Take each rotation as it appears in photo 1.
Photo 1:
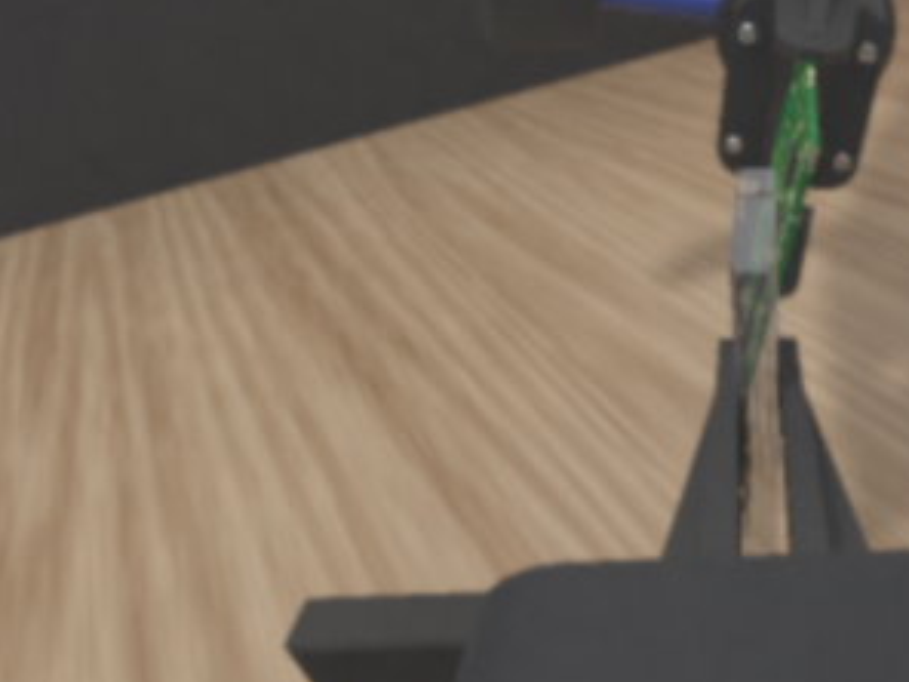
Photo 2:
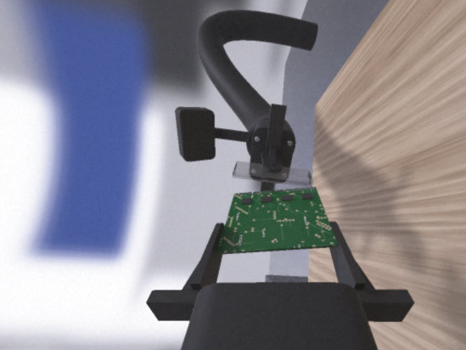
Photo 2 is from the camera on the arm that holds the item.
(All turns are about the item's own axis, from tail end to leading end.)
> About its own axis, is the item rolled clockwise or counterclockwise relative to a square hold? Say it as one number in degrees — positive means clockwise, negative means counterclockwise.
4

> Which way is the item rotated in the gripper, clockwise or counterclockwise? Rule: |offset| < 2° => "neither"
clockwise
